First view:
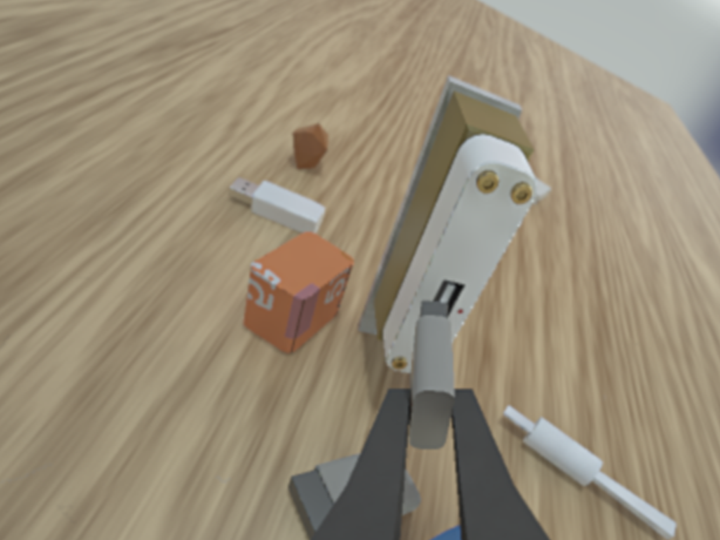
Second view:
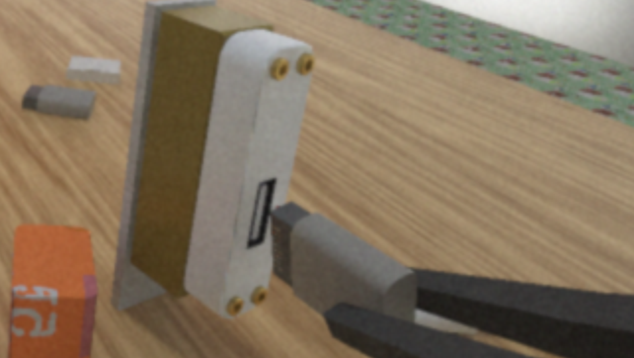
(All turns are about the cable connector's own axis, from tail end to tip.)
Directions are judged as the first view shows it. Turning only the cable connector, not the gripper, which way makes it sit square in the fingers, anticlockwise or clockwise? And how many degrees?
anticlockwise, 6.0 degrees

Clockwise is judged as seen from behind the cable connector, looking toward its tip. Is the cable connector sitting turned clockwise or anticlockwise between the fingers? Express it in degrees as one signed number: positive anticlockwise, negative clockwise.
-6.0

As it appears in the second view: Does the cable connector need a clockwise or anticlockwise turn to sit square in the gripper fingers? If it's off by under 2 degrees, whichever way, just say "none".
anticlockwise

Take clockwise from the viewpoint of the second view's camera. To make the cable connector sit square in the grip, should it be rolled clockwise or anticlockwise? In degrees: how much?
anticlockwise, 6.0 degrees
